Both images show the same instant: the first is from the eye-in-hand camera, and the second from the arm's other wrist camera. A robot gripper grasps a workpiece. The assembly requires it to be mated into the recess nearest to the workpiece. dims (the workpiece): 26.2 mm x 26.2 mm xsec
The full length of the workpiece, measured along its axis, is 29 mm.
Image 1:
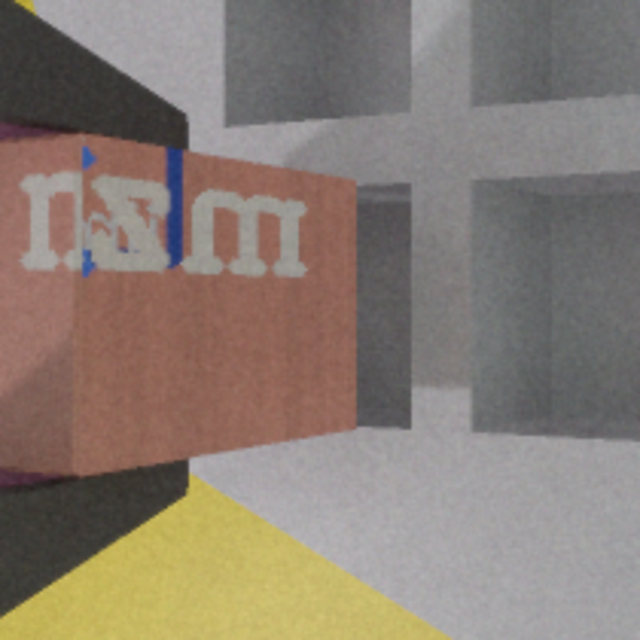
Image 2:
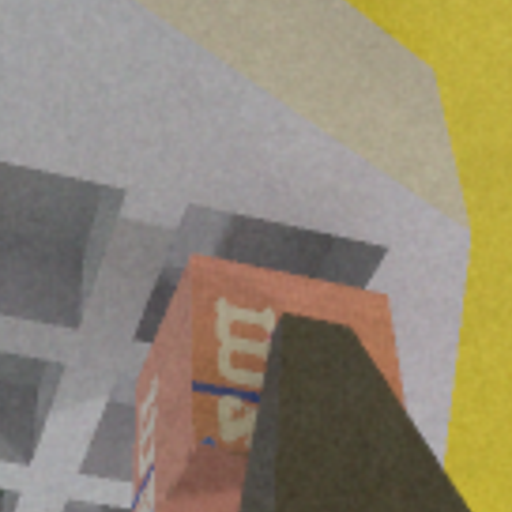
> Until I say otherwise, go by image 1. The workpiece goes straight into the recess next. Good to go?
Yes. It's lined up and straight, so slide it straight in.
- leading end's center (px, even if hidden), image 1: x=262, y=304
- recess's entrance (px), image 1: x=314, y=306
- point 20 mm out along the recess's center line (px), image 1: x=154, y=306
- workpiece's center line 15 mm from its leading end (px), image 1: x=131, y=304
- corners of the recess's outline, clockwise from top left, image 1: x=224, y=192, x=411, y=182, x=411, y=429, x=224, y=419
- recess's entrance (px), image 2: x=255, y=295
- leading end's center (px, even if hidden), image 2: x=256, y=337
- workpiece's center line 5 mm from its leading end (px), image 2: x=258, y=366
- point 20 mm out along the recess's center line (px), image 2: x=262, y=412
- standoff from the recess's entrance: 7.4 mm
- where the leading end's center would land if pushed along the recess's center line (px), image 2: x=254, y=296
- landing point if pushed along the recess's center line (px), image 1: x=315, y=304
